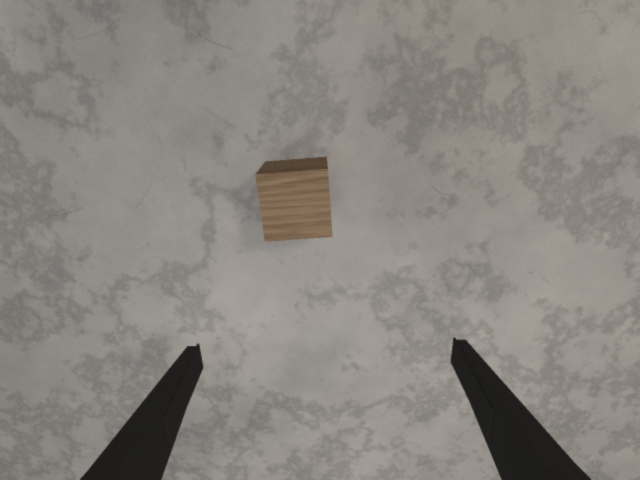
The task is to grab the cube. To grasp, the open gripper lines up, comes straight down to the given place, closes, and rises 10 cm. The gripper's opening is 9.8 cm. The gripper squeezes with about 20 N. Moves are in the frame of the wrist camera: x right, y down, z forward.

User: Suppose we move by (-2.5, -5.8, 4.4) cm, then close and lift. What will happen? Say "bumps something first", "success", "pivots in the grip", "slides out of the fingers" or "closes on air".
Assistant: success
